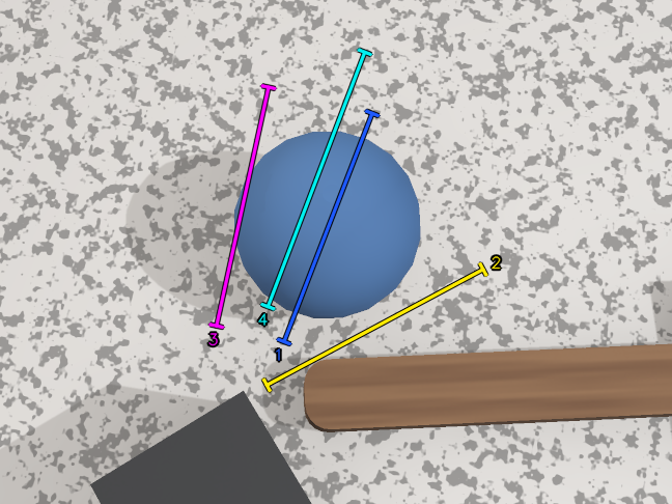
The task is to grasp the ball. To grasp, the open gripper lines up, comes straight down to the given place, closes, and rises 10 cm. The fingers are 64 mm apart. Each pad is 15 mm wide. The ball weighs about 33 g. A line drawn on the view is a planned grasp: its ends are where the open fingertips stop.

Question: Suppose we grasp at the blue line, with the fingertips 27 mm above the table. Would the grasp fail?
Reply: No
